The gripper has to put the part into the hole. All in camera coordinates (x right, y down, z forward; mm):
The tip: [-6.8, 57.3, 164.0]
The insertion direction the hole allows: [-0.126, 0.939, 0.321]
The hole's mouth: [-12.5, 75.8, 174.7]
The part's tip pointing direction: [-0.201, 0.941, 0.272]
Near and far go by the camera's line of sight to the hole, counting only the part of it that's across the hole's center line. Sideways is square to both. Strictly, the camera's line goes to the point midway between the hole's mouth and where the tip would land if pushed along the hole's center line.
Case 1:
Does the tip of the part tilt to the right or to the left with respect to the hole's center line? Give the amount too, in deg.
left, 4 deg
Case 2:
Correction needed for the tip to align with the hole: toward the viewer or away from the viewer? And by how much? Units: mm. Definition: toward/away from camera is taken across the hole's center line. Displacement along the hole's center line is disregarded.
away, 4 mm
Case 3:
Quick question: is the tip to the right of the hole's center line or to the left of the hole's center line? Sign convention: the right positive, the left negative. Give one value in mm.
3
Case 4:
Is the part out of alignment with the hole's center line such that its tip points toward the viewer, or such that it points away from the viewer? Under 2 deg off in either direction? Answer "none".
toward
